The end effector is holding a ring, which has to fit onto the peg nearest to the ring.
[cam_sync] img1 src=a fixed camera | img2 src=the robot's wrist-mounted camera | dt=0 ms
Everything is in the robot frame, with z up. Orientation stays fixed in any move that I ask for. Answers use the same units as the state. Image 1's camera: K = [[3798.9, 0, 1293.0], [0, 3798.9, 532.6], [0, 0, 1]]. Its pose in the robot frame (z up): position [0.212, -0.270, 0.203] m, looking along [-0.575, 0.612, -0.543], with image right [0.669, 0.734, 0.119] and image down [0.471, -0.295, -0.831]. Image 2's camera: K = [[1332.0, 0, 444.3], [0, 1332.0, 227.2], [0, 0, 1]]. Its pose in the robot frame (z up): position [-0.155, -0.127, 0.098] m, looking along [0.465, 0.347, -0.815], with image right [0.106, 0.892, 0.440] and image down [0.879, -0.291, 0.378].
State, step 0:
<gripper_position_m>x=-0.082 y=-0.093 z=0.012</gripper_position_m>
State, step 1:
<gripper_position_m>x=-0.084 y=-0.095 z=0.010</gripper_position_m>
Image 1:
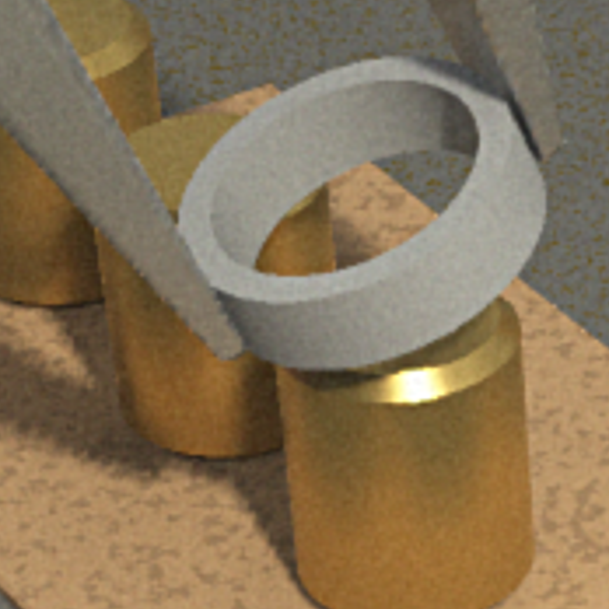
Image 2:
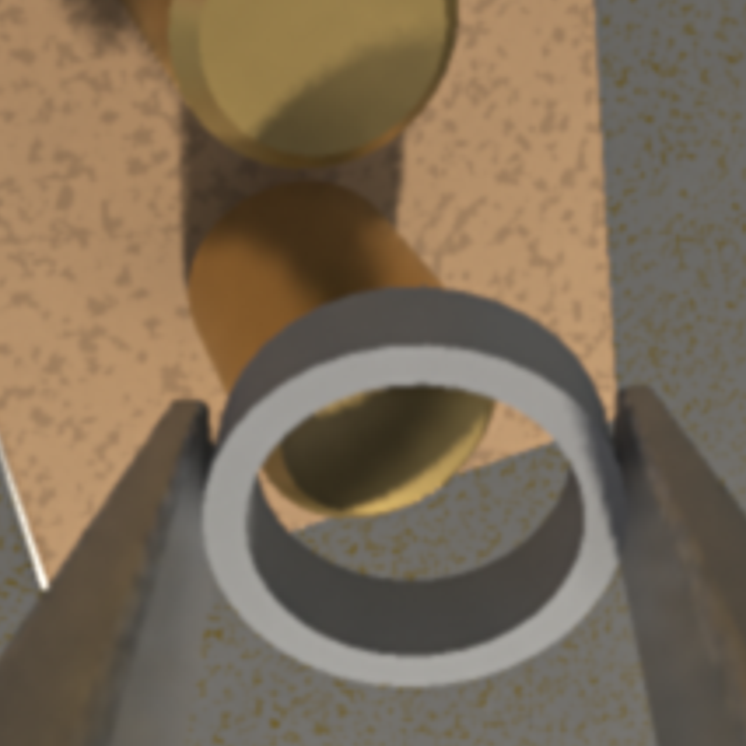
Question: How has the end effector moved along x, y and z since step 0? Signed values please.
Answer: x=-0.002 y=-0.002 z=-0.002
